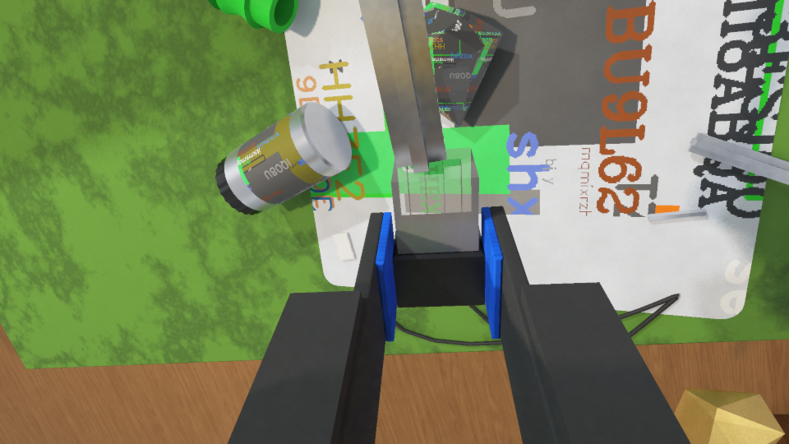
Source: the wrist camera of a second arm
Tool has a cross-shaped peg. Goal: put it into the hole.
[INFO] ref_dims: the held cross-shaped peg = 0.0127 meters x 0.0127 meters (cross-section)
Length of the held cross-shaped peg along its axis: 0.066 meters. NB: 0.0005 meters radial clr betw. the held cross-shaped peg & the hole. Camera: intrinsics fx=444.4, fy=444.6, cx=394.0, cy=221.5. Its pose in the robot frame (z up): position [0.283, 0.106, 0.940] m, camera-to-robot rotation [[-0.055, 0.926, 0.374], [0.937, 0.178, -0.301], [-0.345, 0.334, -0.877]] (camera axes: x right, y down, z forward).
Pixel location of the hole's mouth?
[433, 163]

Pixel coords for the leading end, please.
[421, 160]

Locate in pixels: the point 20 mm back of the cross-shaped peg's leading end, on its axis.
[406, 82]

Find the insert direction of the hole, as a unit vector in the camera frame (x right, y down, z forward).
[0.09, 0.87, 0.48]

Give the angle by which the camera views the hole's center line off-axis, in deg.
68

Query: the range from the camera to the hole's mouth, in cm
11.4 cm

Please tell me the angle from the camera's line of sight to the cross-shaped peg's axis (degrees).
64

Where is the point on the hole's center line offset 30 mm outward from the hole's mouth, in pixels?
[427, 36]

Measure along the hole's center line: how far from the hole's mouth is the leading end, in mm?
1.0 mm

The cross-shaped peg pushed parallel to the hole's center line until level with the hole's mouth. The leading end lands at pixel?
[421, 164]

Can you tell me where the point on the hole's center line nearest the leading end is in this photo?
[433, 159]

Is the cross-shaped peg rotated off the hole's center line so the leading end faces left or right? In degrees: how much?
7° right

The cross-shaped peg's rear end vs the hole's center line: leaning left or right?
left

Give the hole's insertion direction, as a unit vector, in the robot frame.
[0.98, 0.09, -0.16]

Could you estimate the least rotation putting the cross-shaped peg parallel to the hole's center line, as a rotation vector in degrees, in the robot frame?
[0, -7, -5]

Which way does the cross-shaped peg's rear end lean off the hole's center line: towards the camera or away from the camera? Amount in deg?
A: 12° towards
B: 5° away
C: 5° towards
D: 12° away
C

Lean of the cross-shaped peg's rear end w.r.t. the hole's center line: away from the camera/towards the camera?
towards

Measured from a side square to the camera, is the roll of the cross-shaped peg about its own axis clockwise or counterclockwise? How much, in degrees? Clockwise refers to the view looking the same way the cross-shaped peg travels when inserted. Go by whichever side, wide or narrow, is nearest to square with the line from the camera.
5° clockwise
